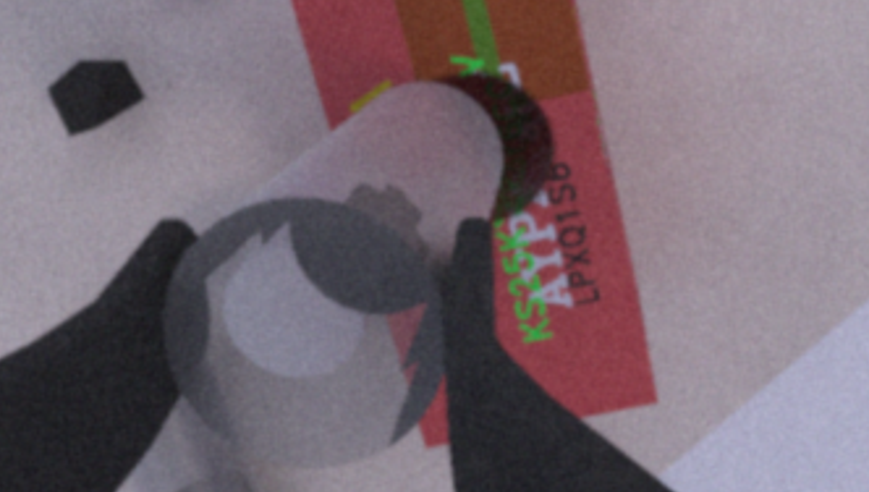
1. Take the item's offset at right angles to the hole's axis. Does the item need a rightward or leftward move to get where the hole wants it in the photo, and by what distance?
Rightward, 7.2 mm

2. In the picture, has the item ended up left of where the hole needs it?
Yes

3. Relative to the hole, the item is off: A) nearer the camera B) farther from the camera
B

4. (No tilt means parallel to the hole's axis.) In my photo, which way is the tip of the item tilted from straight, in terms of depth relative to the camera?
Away from the camera

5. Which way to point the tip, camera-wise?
Toward the camera.

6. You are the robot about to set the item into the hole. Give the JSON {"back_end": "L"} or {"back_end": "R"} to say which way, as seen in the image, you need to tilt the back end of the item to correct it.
{"back_end": "R"}

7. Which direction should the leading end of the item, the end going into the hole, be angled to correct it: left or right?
left
